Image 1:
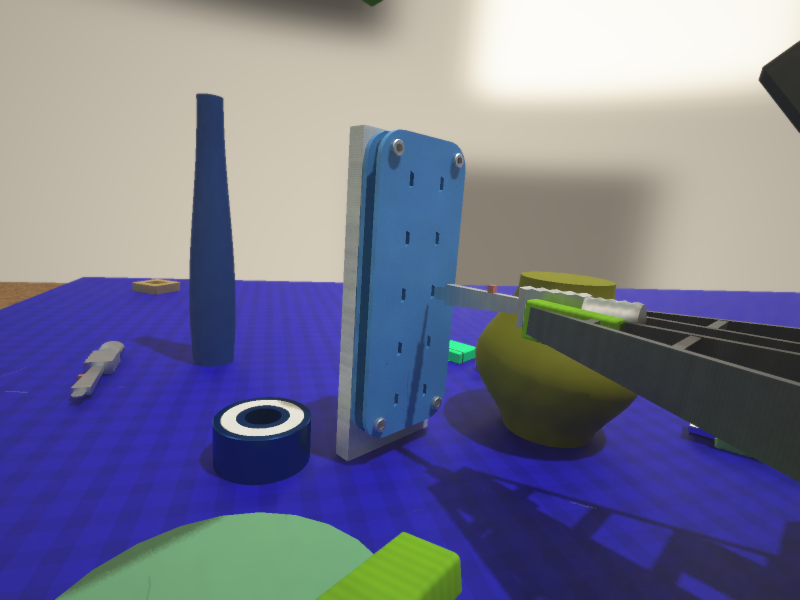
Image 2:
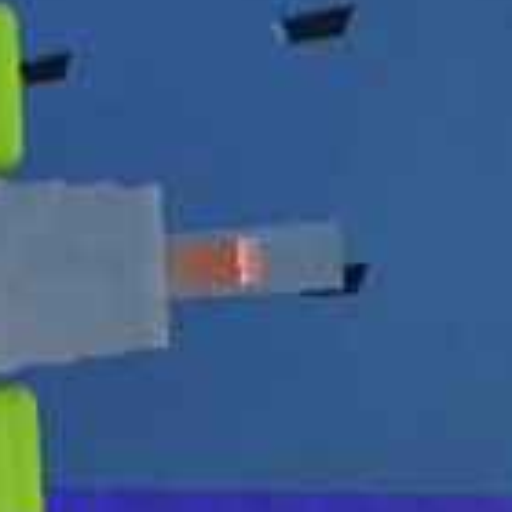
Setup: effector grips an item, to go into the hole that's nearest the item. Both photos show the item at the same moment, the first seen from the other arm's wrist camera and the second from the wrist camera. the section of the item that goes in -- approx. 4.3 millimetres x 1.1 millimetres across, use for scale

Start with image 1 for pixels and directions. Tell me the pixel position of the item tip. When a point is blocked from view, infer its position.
(435, 292)
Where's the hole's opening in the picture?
(432, 291)
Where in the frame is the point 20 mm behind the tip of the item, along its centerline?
(485, 300)
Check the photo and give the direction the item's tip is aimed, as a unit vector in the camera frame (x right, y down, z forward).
[-0.71, -0.13, 0.69]
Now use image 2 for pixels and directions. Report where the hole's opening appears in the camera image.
(325, 280)
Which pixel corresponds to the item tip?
(314, 257)
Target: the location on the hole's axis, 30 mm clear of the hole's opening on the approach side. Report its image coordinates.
(50, 305)
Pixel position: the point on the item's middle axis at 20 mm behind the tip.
(163, 266)
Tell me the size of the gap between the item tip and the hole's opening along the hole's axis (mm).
2.1
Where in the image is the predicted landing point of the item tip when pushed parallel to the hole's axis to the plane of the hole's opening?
(328, 256)
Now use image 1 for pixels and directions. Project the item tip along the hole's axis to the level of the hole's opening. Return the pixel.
(430, 291)
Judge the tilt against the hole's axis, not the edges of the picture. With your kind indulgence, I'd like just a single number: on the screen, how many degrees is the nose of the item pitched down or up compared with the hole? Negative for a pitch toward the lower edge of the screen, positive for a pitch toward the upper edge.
-2.8°
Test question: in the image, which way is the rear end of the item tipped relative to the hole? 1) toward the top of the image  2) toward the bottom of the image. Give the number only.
1
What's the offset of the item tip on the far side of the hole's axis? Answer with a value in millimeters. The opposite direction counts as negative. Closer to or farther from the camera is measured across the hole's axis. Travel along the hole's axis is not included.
-1.4
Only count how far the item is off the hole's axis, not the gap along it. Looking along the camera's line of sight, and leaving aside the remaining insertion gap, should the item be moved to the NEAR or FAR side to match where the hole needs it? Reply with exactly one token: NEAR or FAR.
FAR
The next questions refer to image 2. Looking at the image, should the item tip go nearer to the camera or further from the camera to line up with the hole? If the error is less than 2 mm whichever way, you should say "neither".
neither
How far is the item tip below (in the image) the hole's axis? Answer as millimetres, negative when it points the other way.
-1.3
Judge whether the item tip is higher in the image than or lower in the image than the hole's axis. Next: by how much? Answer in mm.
1.3 mm higher
